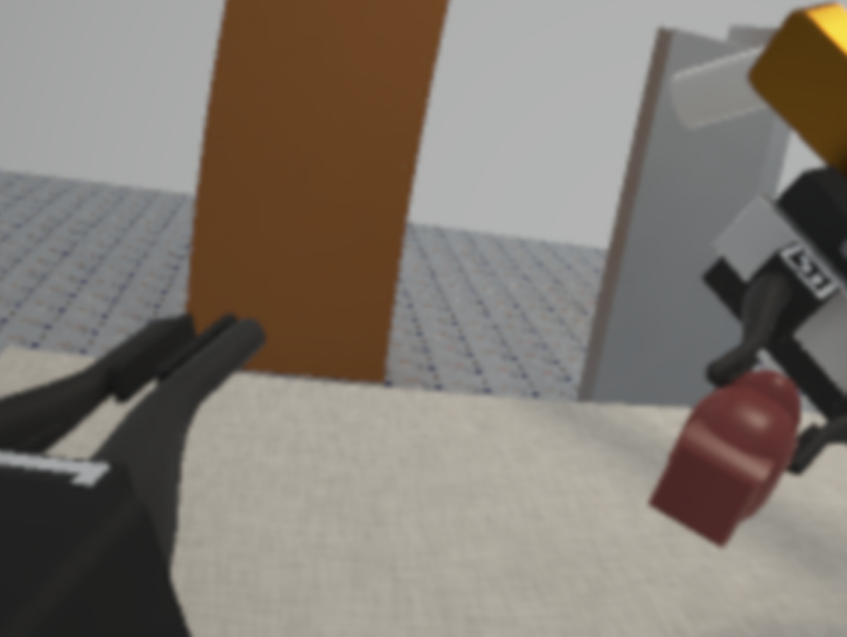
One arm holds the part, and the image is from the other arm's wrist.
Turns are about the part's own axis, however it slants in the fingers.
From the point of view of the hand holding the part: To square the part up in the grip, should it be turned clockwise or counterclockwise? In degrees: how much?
counterclockwise, 19°
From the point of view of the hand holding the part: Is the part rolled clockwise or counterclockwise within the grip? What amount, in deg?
clockwise, 19°
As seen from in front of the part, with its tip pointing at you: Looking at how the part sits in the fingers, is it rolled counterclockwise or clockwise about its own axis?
counterclockwise
